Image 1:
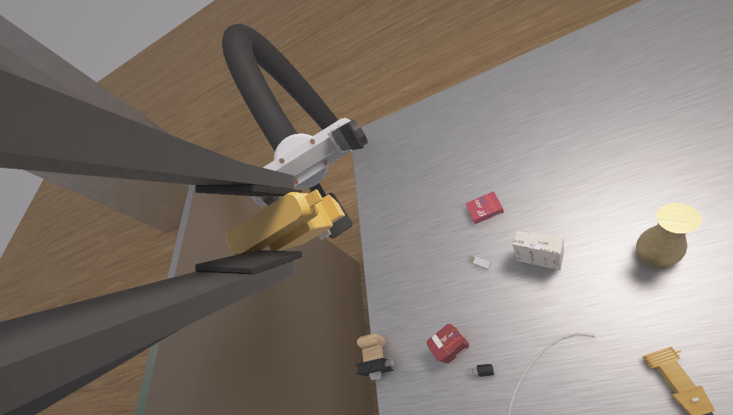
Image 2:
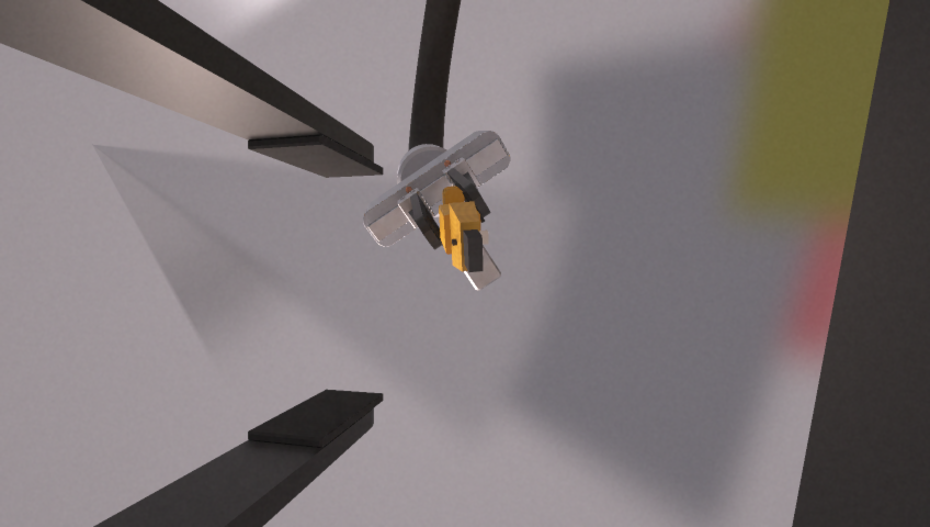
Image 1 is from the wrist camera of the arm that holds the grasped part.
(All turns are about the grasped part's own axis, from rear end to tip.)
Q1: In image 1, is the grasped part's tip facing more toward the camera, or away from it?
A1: away
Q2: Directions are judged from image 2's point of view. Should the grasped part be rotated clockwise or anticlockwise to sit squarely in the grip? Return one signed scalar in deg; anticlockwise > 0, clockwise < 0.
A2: 30.2
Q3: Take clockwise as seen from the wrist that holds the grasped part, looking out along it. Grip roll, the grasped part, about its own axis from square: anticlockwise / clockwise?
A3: anticlockwise
